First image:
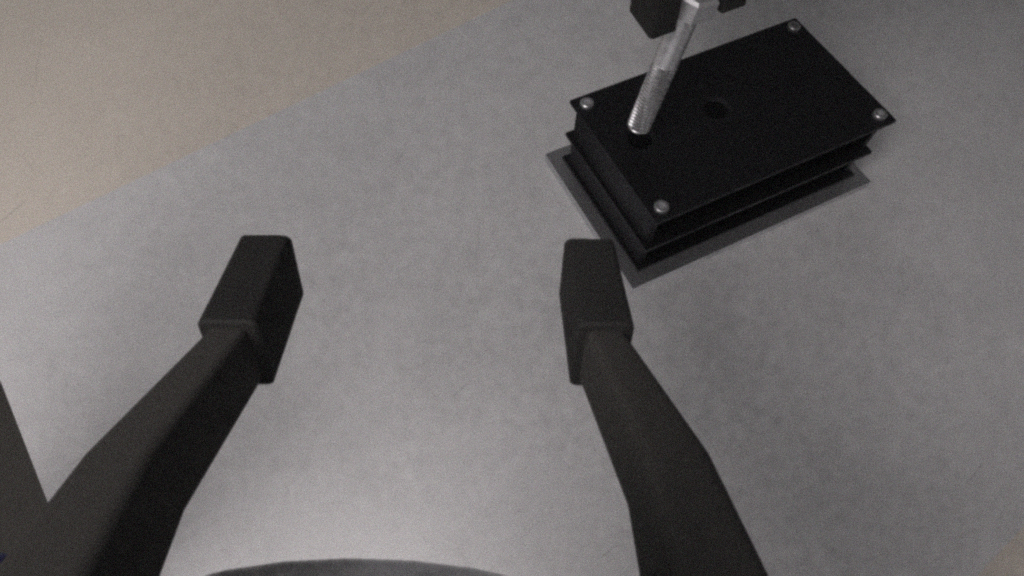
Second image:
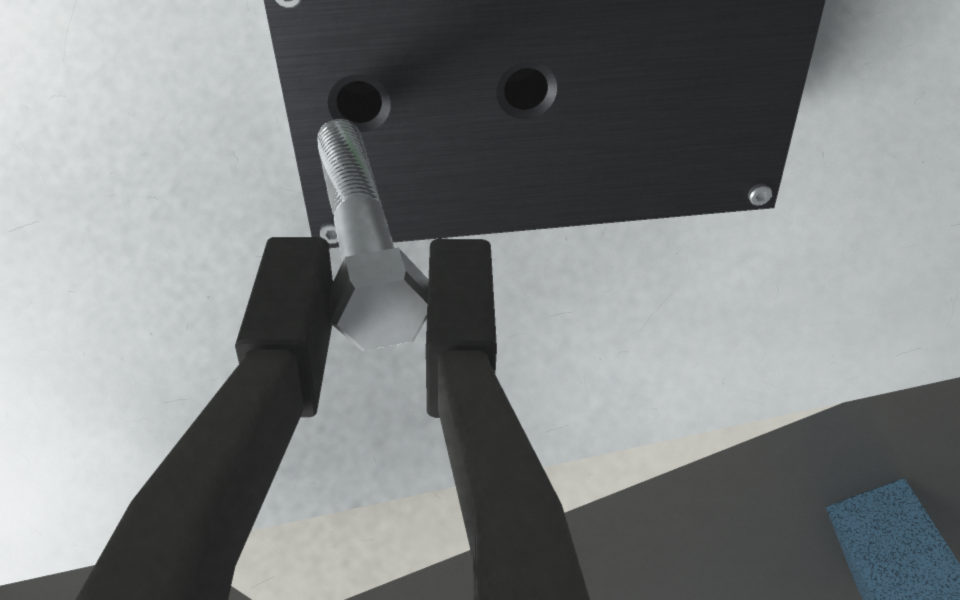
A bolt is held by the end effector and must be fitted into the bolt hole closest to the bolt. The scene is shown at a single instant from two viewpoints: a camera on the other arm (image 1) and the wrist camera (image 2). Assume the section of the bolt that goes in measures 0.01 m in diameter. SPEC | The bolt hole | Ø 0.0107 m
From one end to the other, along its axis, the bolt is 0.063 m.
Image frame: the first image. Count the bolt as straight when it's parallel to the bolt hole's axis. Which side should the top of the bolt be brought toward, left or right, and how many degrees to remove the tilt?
Left, 6°
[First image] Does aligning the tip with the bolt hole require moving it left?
no
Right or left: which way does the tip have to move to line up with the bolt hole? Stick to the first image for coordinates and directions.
right
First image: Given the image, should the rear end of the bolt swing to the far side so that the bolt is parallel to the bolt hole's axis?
no
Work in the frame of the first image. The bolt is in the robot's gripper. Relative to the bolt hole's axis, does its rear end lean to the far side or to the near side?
far side
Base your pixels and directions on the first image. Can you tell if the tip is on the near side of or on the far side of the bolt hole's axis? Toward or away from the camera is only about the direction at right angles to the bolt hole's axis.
near side
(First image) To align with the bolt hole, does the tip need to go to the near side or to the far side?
far side
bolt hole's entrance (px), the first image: (640, 138)
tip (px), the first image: (638, 126)
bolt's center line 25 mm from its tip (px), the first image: (658, 79)
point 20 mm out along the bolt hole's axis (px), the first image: (649, 105)
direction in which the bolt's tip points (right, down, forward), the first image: [-0.14, 0.52, 0.84]
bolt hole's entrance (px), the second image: (359, 104)
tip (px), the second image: (338, 138)
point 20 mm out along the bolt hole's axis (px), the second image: (358, 145)
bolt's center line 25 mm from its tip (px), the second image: (353, 195)
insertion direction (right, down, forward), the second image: [-0.11, -0.64, 0.76]
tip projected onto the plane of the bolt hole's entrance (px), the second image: (340, 113)
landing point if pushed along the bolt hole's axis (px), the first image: (633, 145)
